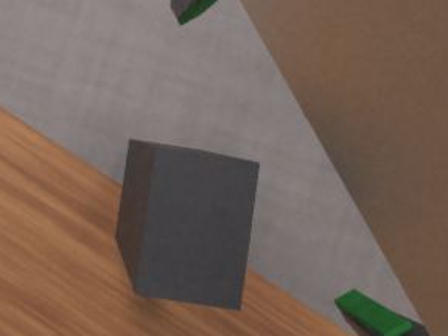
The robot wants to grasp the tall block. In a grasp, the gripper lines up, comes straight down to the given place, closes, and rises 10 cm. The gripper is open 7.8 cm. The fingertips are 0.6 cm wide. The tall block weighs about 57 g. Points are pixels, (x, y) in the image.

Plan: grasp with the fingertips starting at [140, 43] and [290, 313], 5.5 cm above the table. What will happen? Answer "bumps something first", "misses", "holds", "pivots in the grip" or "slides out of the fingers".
slides out of the fingers
